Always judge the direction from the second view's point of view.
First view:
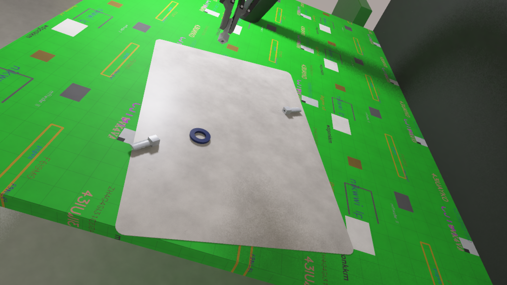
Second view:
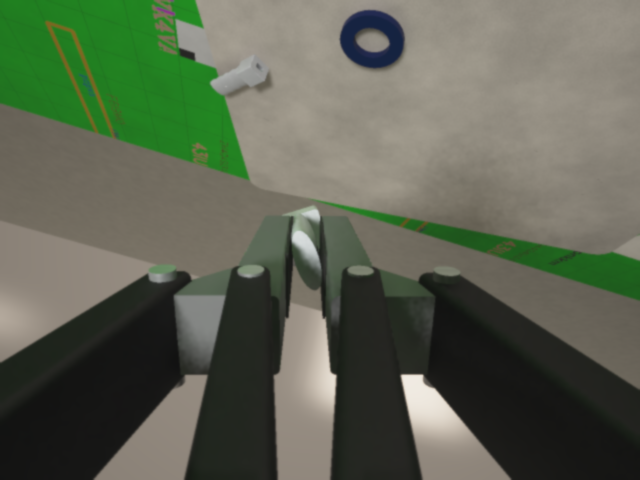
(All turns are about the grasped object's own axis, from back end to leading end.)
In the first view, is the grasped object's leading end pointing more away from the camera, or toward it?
toward

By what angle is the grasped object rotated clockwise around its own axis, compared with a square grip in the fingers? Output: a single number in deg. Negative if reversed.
-18
